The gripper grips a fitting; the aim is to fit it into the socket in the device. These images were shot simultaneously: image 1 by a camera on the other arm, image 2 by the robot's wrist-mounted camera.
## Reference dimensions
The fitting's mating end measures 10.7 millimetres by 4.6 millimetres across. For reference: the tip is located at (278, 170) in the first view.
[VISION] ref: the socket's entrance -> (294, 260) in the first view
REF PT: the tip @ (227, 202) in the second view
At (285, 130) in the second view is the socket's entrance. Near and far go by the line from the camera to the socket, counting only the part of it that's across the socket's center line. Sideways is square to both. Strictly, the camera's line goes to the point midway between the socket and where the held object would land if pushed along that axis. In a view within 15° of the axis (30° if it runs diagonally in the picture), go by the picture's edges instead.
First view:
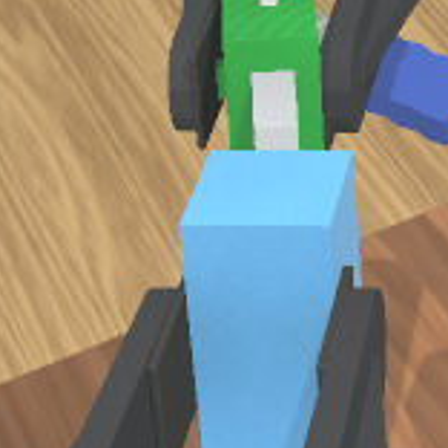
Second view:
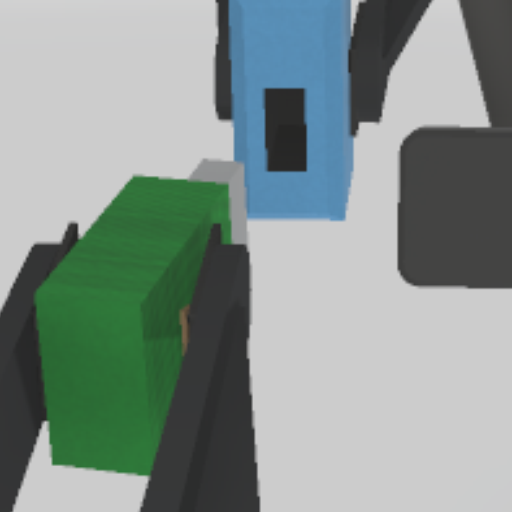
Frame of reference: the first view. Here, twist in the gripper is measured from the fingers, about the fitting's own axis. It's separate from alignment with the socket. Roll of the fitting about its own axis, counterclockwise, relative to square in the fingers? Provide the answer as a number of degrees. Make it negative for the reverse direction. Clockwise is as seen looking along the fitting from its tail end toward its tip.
1
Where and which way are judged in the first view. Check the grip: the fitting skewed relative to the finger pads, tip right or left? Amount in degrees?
11° right
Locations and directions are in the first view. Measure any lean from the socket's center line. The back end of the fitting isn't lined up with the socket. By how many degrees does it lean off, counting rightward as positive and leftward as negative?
-11°
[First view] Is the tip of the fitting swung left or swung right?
It's swung right.
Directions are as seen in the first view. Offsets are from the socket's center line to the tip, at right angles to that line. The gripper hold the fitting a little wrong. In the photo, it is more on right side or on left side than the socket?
Left side
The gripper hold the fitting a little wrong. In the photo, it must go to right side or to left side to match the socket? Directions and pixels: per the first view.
Right side
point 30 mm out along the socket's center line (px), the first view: (339, 119)
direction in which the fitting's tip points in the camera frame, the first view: [0.19, 0.39, -0.90]
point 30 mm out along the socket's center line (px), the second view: (254, 256)
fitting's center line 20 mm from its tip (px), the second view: (161, 294)
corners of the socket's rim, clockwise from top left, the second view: (263, 87), (305, 88), (307, 172), (266, 171)
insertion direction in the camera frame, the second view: [0.01, -0.34, 0.94]
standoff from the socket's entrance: 17.7 mm
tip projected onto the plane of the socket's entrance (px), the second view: (247, 131)
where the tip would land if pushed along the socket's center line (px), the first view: (247, 258)
